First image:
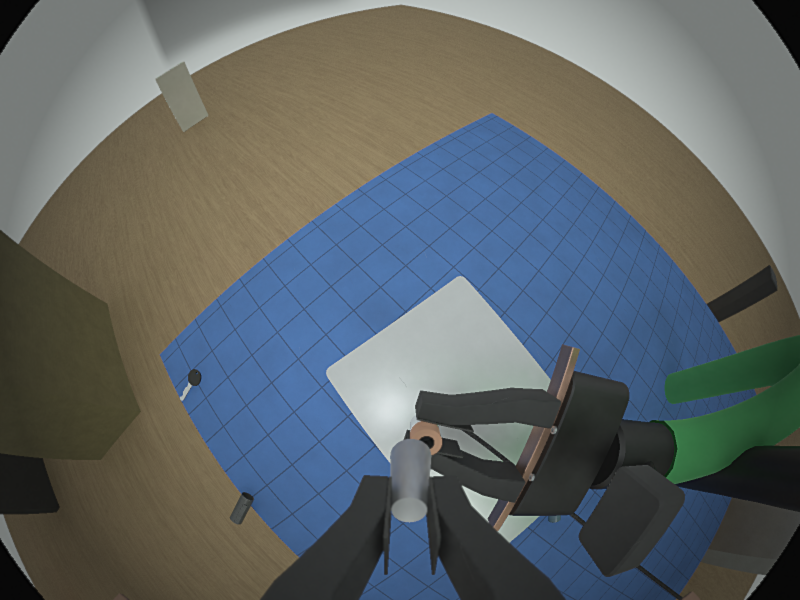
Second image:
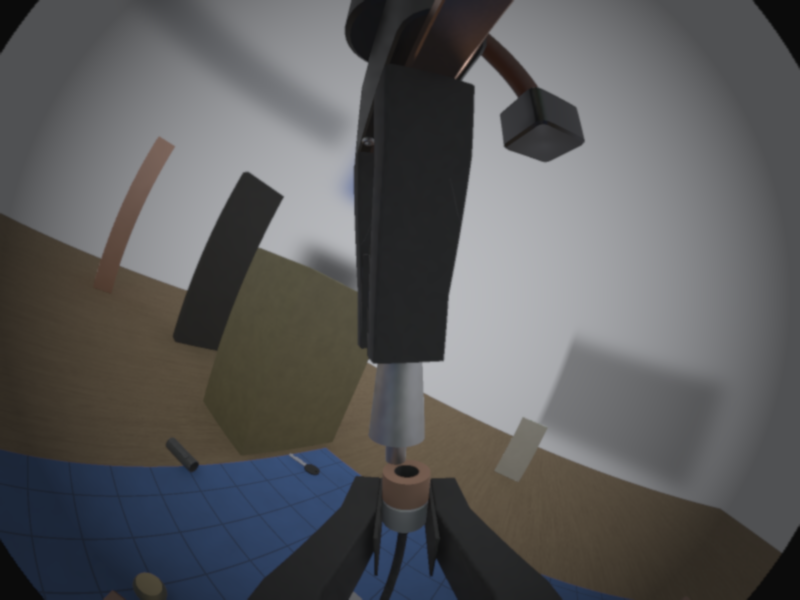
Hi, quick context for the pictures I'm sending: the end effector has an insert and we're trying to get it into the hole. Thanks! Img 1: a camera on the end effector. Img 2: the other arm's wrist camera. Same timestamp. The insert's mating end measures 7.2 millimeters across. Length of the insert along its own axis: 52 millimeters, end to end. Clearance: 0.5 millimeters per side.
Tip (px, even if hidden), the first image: (410, 446)
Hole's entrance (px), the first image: (426, 443)
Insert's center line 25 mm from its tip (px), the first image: (410, 472)
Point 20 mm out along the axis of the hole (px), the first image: (429, 463)
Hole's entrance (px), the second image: (406, 471)
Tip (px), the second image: (395, 460)
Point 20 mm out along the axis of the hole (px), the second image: (409, 419)
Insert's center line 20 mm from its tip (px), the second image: (397, 409)
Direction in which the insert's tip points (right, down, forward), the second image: [-0.04, 1.00, -0.05]
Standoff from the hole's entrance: 0.3 mm
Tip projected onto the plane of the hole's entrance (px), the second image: (395, 460)
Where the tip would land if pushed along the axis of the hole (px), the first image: (410, 446)
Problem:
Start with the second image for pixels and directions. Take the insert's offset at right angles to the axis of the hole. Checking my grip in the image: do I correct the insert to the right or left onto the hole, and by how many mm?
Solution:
Right, 4.1 mm
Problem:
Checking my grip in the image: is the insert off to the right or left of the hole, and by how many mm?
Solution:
Left, 4.1 mm
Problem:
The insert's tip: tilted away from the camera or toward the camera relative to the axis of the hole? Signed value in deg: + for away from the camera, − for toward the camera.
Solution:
-1.8
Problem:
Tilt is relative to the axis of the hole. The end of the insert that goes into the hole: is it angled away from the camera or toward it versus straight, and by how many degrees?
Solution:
Toward the camera, 1.8°
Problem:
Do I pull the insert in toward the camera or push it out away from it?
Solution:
Pull it in toward the camera, 6.8 mm.
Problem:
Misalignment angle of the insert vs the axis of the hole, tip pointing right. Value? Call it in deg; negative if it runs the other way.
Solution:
-0.8
